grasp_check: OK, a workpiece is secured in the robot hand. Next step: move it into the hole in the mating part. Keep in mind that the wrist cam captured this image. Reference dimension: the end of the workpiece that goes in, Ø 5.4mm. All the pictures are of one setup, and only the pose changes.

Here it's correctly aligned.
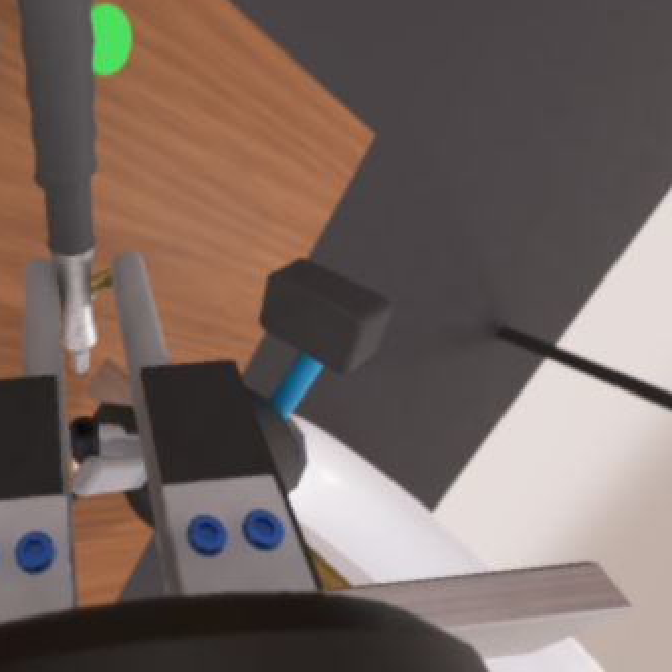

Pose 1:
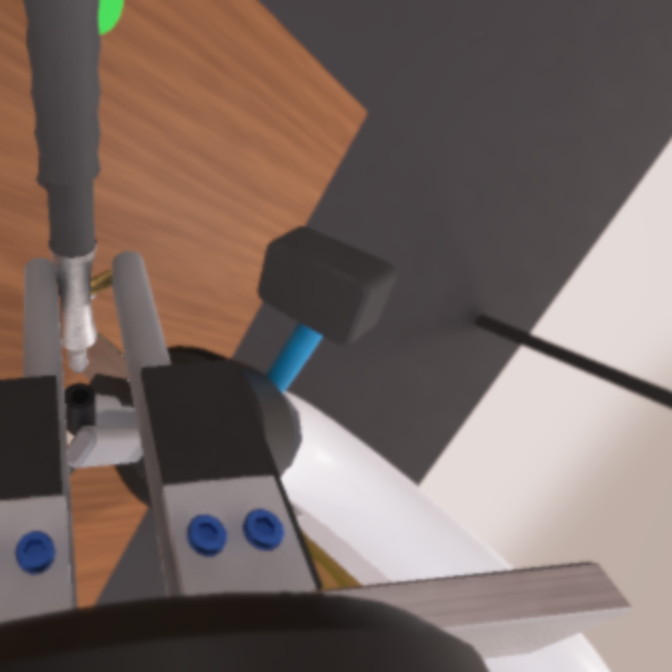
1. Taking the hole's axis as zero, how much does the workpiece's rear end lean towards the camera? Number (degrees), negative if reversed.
0
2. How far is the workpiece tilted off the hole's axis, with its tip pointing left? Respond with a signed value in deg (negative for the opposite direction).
0
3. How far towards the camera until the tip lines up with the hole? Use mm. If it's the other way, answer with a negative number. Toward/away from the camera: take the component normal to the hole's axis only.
0
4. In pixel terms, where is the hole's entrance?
(79, 395)

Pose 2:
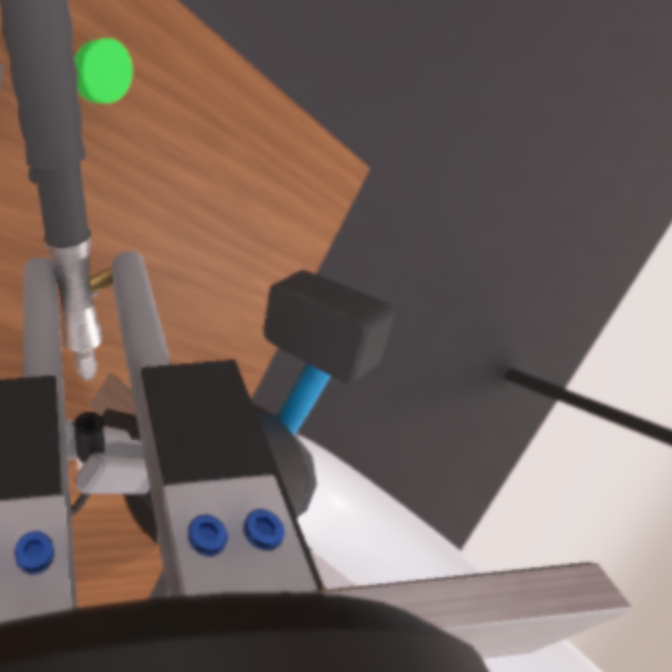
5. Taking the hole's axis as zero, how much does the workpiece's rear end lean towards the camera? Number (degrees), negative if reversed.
-1
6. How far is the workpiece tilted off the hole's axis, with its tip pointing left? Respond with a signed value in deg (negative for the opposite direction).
-4
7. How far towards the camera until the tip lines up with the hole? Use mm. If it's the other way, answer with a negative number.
-6
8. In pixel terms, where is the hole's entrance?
(88, 423)

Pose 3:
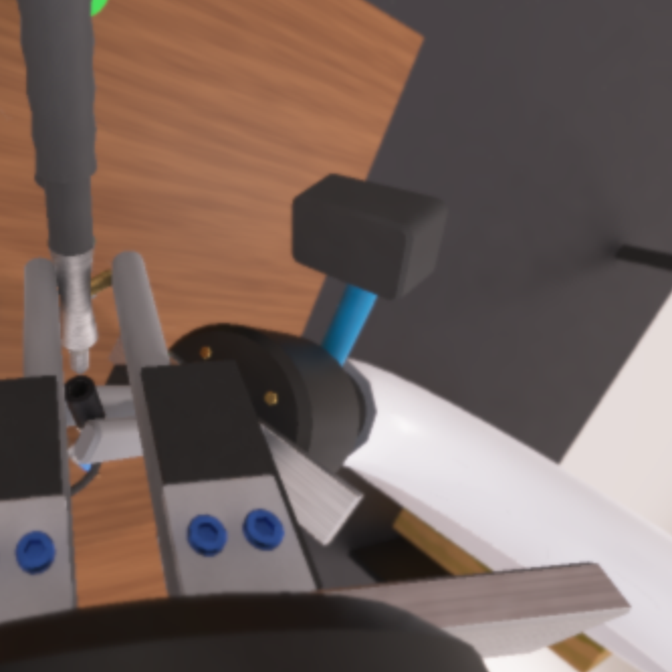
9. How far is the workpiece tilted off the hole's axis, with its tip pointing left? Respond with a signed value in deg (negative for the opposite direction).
11
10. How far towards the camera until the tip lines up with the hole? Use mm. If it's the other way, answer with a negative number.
2
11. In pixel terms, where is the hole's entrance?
(78, 388)

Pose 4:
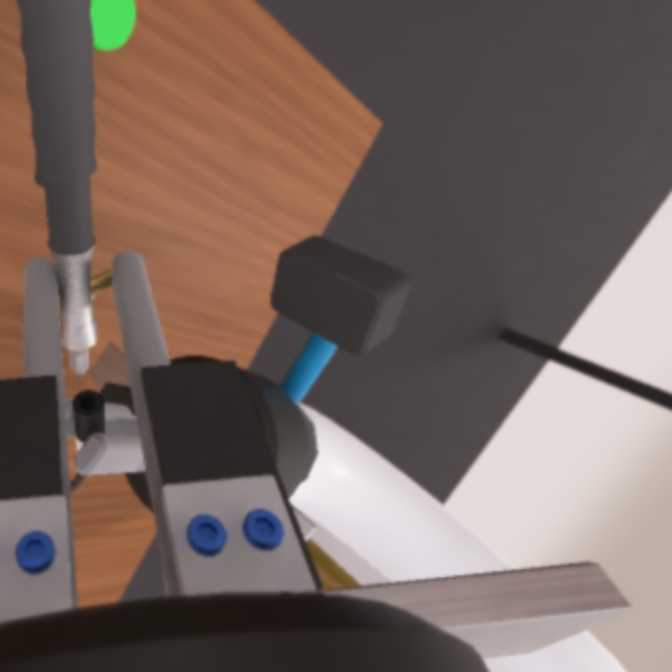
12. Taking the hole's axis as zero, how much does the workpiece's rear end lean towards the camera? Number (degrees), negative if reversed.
0
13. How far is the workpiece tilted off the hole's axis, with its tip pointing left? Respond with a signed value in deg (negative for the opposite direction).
0
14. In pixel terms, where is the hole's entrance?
(88, 402)

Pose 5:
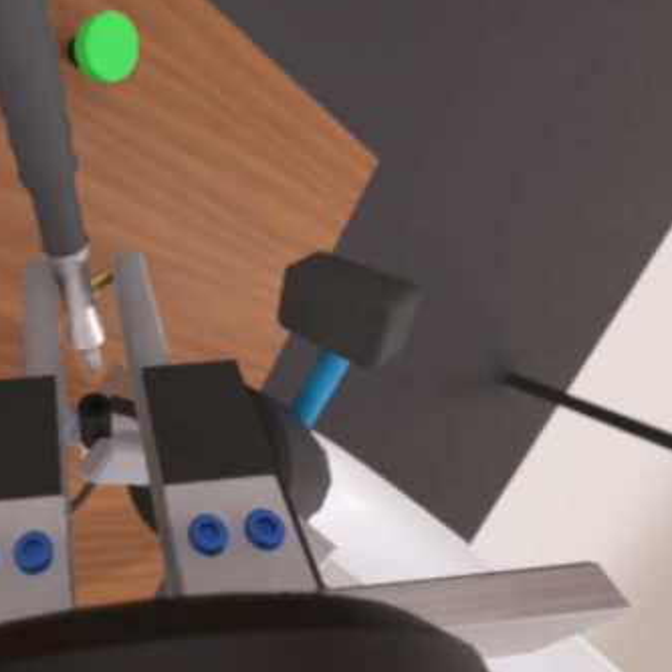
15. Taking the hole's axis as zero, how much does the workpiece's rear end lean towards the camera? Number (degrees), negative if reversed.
6
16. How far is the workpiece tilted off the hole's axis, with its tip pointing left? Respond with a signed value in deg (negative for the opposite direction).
-7
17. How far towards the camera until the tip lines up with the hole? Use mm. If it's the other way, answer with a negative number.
3
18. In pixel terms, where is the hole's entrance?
(94, 405)

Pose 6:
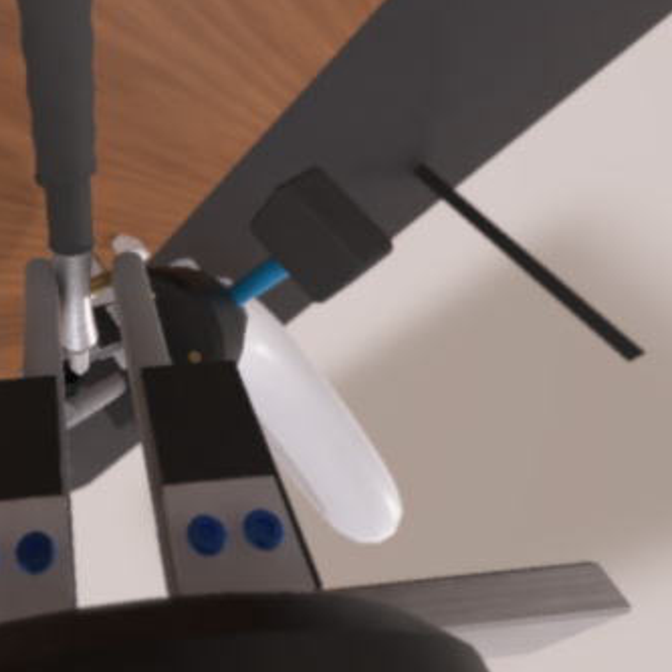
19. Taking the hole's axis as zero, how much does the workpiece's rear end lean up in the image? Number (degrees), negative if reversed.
26
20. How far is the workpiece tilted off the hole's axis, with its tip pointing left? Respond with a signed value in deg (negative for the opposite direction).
-11
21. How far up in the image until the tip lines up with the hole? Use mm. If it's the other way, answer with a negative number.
1
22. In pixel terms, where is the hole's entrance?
(70, 374)

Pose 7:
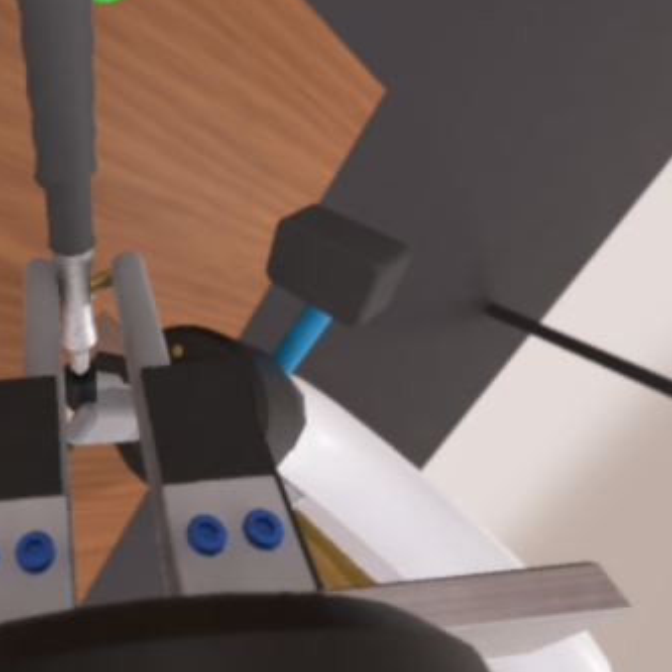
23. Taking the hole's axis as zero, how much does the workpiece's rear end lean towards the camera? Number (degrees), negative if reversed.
-3
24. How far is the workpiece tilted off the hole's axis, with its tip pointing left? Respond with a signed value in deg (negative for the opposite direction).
-1
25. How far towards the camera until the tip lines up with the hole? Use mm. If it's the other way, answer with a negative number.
-4
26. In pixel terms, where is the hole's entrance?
(80, 371)
